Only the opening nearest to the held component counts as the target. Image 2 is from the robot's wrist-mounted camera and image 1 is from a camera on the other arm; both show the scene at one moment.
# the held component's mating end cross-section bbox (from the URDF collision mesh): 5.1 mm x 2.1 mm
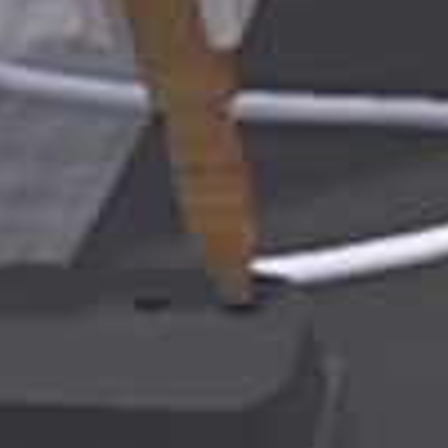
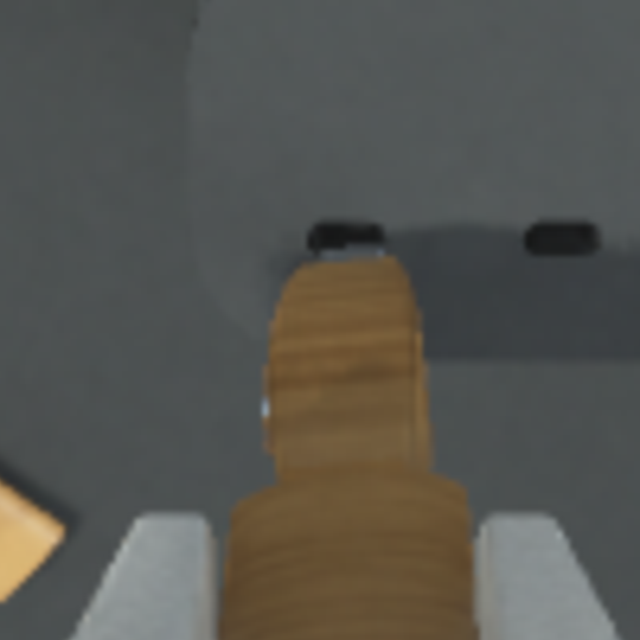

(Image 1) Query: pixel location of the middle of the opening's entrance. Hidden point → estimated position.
(241, 309)
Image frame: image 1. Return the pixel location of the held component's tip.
(240, 298)
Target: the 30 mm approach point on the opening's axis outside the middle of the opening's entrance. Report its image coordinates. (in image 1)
(203, 164)
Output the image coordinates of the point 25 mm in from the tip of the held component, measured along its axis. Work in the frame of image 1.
(210, 175)
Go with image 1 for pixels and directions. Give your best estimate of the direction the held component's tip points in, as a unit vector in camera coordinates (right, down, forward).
[0.07, 0.70, 0.71]
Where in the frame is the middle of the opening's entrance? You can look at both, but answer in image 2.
(346, 239)
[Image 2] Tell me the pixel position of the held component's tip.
(351, 259)
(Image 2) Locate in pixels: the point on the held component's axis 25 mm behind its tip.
(349, 404)
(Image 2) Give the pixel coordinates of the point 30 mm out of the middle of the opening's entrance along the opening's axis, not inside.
(346, 398)
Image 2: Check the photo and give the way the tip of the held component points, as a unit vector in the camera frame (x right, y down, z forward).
[0.01, -0.37, 0.93]
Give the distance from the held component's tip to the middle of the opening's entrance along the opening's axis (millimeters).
1
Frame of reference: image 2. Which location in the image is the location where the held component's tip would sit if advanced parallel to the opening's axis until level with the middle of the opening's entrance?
(351, 254)
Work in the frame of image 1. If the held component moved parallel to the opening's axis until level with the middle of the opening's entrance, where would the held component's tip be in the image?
(241, 304)
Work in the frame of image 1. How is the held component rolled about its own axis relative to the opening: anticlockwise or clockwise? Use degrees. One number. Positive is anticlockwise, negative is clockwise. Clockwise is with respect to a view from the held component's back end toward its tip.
+7
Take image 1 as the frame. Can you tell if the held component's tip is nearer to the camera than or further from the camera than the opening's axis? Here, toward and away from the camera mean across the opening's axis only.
Further
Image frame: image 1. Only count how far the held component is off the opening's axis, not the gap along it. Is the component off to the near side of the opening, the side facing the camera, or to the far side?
far
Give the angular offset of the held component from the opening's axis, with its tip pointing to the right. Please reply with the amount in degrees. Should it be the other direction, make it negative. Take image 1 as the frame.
-1
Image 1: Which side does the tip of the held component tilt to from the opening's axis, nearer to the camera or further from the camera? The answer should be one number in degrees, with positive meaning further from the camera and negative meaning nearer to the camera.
-2
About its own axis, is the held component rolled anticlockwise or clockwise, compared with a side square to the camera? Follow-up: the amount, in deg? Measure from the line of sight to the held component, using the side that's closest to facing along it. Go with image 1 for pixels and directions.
Unclear from this view: probably between 58° clockwise and 8° clockwise. I'd look again from closer, or from another side.
